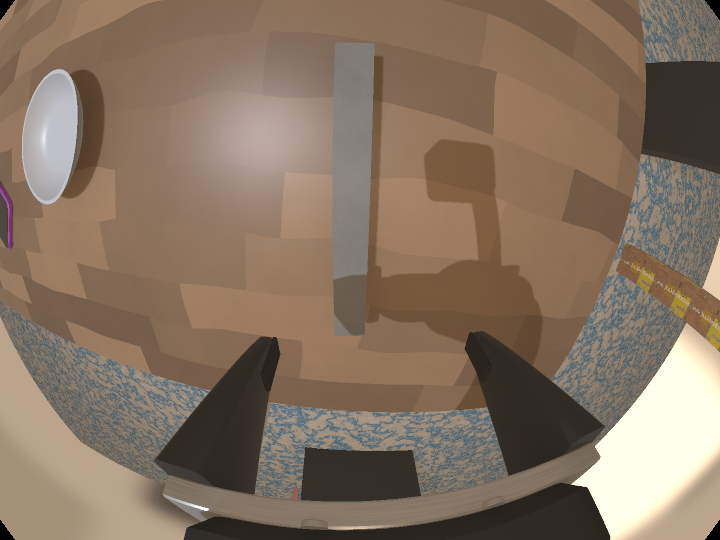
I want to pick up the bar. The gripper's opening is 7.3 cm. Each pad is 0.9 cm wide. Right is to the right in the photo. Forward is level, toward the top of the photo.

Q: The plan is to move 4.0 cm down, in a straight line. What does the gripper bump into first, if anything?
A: Nothing

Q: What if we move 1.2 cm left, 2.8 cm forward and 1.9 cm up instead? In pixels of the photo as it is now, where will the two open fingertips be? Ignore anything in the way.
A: (209, 310) and (472, 308)

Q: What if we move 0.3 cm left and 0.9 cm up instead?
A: (267, 360) and (468, 355)

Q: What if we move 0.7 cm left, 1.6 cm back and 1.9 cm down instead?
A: (277, 345) and (431, 342)

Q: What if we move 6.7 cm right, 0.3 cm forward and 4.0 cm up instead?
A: (494, 416) and (631, 369)

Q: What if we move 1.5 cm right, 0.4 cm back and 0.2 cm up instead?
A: (319, 357) and (498, 347)

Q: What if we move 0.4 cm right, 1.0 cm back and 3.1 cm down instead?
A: (303, 320) and (448, 317)

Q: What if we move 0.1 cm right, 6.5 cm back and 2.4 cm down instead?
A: (307, 401) and (430, 397)

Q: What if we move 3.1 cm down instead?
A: (292, 302) and (443, 300)
